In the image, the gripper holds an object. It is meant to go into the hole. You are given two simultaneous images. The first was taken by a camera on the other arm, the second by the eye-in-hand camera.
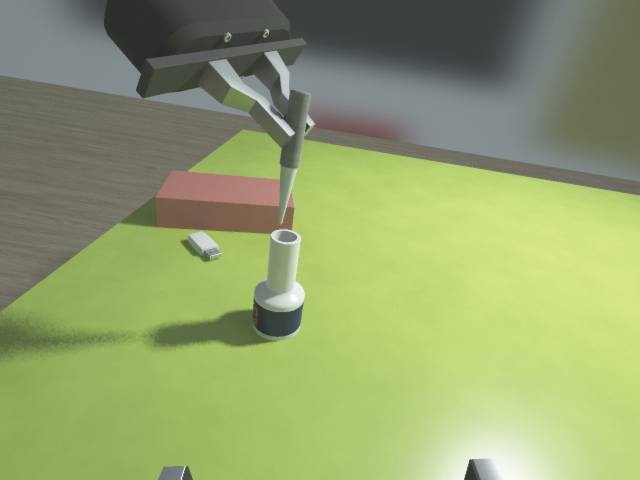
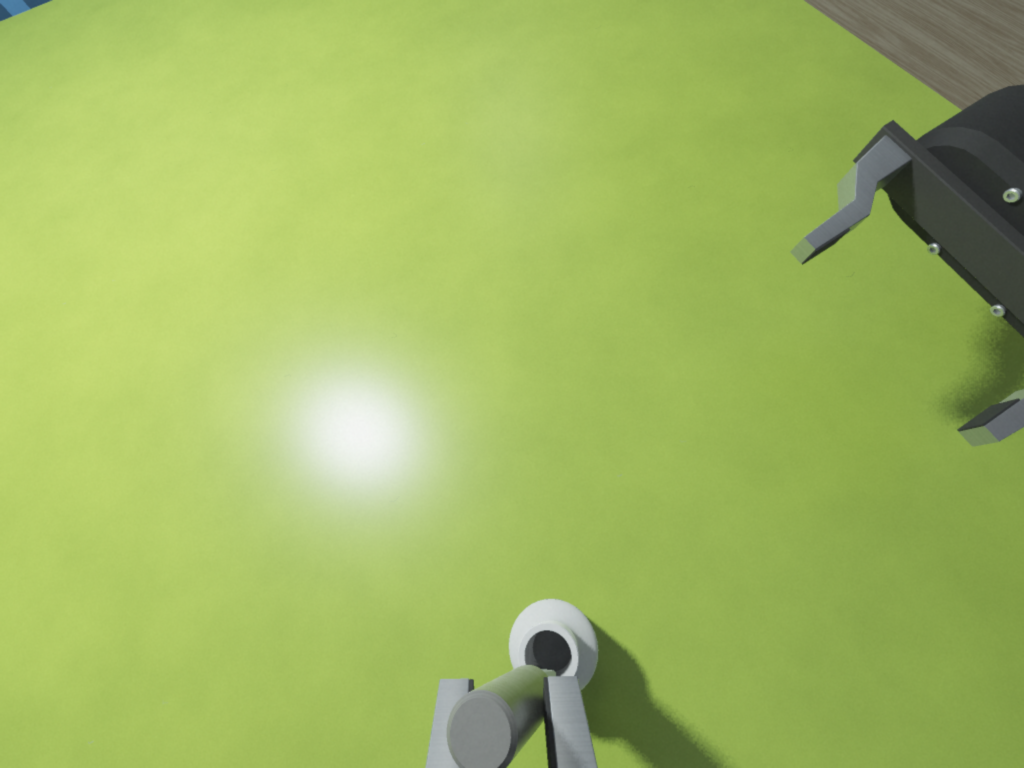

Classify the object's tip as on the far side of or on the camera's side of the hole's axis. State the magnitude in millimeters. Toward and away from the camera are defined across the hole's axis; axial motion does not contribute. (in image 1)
far side, 1 mm

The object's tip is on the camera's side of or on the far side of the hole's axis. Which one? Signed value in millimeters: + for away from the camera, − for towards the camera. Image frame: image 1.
+1

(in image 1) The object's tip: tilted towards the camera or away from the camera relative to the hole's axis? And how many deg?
towards, 5 deg

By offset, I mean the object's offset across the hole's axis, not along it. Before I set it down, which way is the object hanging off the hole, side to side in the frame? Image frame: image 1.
Left

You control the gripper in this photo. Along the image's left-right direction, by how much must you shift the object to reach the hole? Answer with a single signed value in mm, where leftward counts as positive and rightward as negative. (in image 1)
-5 mm

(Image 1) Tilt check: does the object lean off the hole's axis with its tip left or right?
left
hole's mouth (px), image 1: (285, 236)
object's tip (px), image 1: (280, 223)
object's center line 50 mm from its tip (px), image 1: (291, 150)
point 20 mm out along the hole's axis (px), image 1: (288, 210)
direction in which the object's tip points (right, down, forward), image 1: [-0.19, 0.90, 0.40]
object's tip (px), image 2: (552, 674)
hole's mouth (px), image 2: (547, 656)
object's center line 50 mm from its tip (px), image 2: (521, 700)
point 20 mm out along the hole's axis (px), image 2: (545, 661)
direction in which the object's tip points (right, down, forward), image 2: [0.24, 0.40, 0.89]
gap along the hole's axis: 9 mm
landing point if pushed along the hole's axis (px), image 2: (553, 671)
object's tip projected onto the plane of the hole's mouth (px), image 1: (279, 235)

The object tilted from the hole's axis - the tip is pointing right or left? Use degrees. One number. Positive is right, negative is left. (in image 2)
+6
